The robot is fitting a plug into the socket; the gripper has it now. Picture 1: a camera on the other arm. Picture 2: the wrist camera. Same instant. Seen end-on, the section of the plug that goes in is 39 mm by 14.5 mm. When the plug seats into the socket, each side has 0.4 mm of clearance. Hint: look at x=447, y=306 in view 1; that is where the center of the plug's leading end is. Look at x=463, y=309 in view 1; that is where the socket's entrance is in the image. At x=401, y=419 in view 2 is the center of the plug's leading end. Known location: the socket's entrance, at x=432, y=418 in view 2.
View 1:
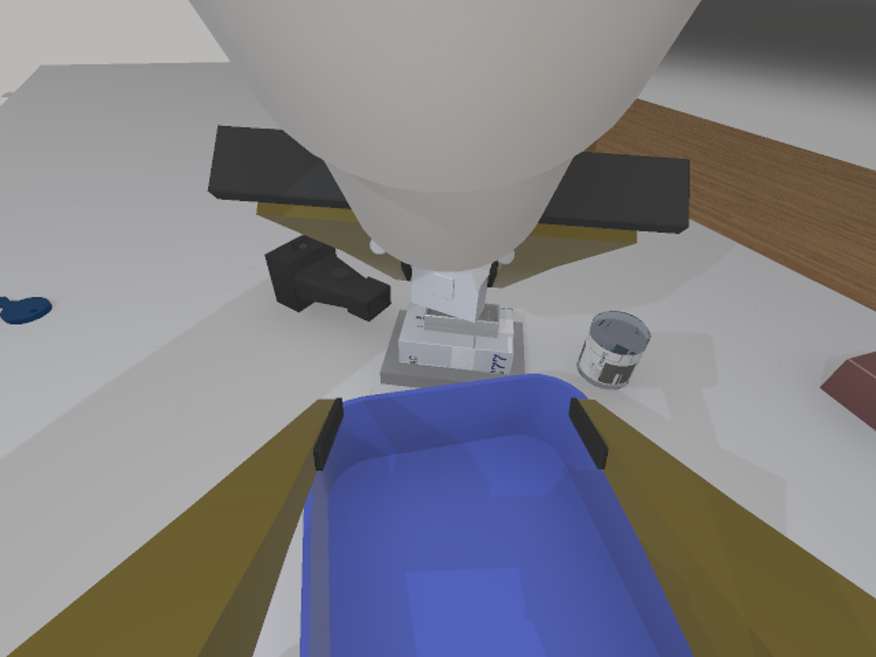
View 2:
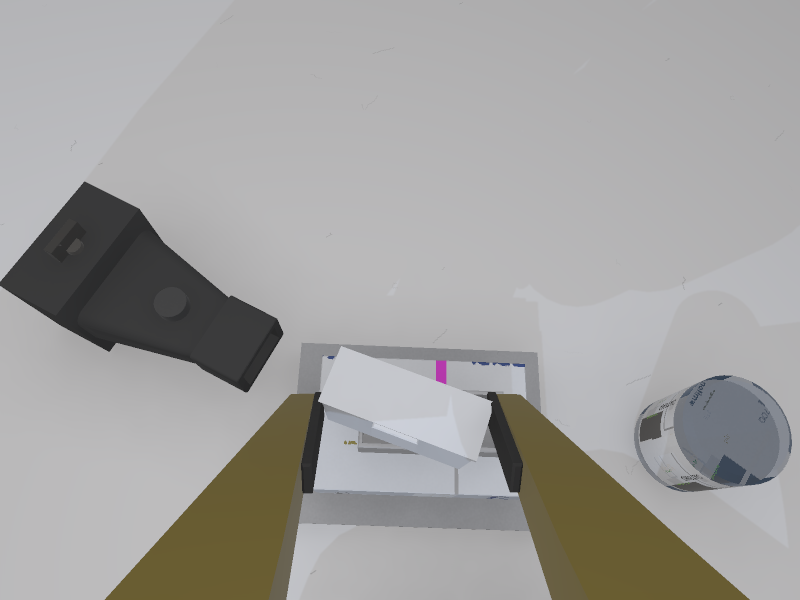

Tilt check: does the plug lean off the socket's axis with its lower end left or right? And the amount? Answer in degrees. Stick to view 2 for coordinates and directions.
0.0°
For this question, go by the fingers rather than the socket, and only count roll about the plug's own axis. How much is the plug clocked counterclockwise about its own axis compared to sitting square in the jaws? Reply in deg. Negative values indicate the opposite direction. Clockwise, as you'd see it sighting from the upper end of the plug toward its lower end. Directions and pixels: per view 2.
-20.6
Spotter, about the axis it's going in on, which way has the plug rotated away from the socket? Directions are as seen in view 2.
Clockwise
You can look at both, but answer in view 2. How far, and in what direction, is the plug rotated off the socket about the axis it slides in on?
18.4 degrees clockwise
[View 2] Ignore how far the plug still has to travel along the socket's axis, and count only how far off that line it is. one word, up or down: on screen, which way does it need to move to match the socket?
up
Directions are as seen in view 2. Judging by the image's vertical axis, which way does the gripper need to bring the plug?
Up
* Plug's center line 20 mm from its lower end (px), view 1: x=449, y=276
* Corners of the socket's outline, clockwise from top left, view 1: x=430, y=298, x=497, y=305, x=497, y=321, x=427, y=314
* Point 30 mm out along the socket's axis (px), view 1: x=467, y=264
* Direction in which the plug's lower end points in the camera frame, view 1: [-0.05, 0.75, 0.66]
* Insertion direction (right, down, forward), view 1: [-0.05, 0.75, 0.66]
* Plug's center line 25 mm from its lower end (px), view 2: x=406, y=401
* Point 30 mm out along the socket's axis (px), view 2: x=444, y=396
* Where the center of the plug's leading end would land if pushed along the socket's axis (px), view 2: x=401, y=421
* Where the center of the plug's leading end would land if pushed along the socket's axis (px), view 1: x=447, y=309
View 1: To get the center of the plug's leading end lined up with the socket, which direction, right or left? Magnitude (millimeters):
Right, 9.0 mm
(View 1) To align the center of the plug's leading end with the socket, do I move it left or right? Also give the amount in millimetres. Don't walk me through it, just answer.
Right, 9.0 mm
